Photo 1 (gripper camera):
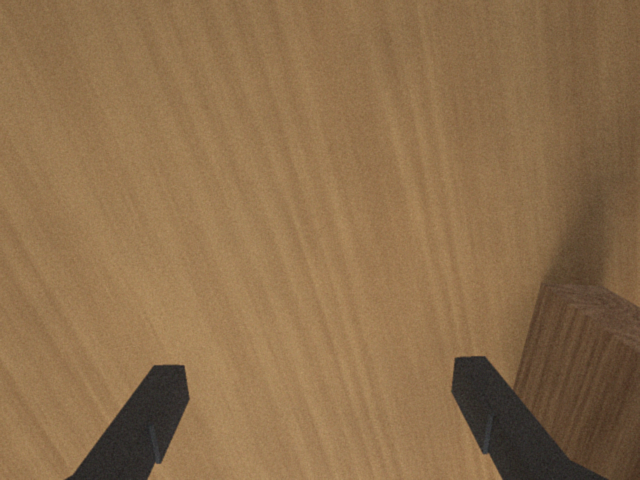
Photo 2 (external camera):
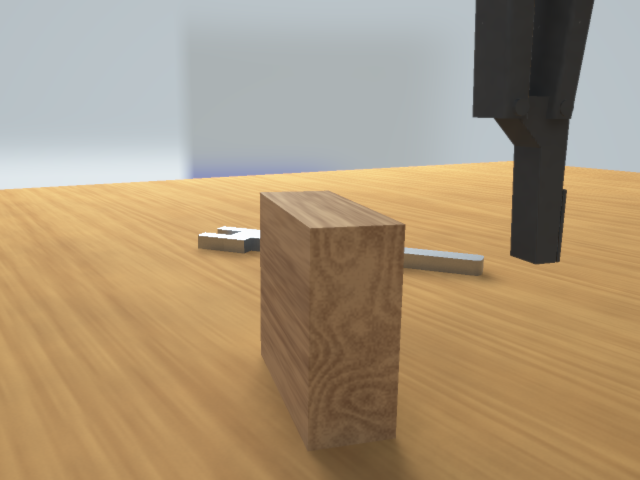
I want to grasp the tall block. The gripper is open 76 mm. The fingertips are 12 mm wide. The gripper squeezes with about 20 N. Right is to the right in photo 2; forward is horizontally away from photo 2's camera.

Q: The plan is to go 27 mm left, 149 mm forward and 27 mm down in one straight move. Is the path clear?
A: Yes
